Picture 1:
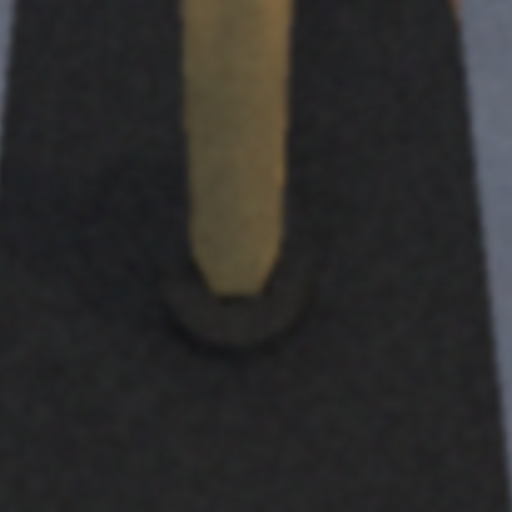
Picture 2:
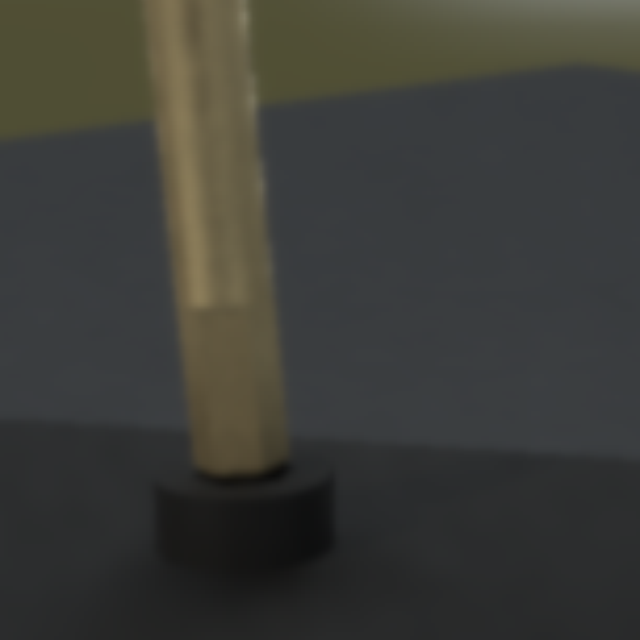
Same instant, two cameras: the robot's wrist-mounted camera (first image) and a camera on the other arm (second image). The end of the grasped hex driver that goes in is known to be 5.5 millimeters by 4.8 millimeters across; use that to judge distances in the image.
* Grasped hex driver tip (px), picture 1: (236, 253)
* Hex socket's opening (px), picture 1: (236, 255)
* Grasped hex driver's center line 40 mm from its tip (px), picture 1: (236, 68)
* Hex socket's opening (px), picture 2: (243, 471)
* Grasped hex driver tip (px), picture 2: (242, 465)
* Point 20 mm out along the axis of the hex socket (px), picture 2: (231, 128)
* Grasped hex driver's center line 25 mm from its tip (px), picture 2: (197, 33)
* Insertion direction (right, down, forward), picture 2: [0.00, 0.97, 0.25]
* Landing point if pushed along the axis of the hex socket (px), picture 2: (243, 471)
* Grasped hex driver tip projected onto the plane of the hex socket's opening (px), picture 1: (236, 255)
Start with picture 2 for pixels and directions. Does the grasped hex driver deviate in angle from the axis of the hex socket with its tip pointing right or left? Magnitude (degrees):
Right, 4 degrees
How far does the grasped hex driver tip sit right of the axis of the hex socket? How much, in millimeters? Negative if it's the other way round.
0
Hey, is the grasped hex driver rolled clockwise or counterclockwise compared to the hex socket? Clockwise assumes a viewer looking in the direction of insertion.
Clockwise
